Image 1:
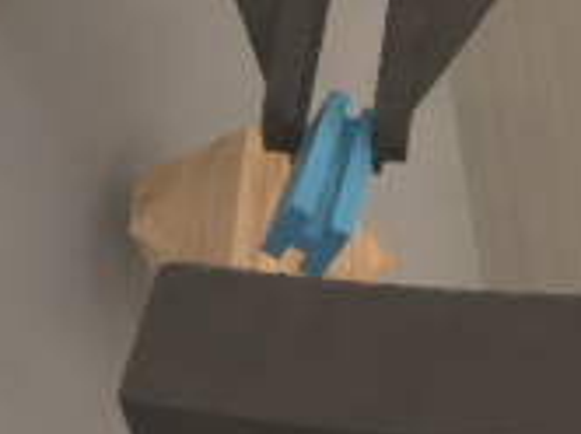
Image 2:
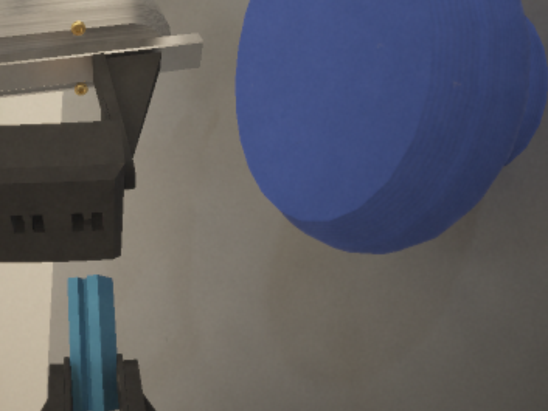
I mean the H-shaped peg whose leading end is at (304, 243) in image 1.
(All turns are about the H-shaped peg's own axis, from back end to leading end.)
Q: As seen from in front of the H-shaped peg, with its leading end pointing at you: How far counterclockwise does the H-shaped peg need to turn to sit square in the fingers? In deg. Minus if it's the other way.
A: +29

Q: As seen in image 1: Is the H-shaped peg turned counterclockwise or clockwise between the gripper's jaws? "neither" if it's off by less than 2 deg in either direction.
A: clockwise

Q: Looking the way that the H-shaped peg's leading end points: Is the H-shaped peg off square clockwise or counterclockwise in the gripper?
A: counterclockwise

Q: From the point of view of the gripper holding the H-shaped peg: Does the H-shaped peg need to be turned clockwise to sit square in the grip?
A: yes
